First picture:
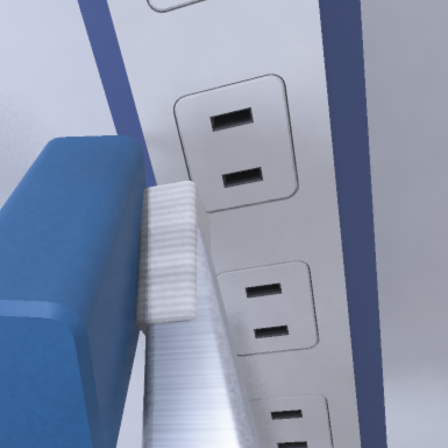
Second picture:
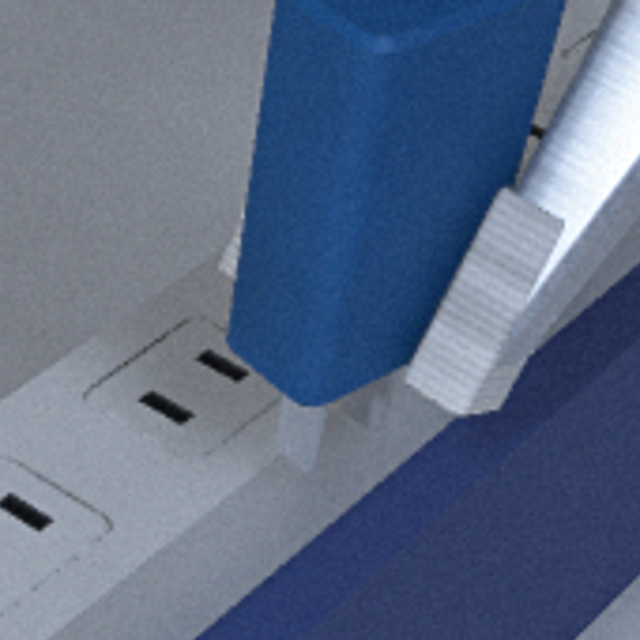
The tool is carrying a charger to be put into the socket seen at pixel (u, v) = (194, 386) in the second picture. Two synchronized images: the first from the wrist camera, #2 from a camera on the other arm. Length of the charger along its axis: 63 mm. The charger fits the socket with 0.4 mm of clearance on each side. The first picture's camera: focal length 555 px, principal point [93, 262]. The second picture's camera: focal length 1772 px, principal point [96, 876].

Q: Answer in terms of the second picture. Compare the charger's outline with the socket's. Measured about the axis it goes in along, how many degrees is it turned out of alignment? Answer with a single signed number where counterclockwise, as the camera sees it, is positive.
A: -11.3 degrees
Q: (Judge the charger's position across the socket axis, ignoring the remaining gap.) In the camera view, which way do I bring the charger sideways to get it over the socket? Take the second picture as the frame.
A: To the left
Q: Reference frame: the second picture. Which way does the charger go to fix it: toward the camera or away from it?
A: Away from the camera, 15.0 mm.
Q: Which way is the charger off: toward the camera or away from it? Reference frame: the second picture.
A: Toward the camera, 15.0 mm.
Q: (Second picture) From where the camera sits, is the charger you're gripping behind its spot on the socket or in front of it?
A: In front
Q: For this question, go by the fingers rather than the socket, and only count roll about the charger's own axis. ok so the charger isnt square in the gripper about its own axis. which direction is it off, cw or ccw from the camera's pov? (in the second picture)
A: cw
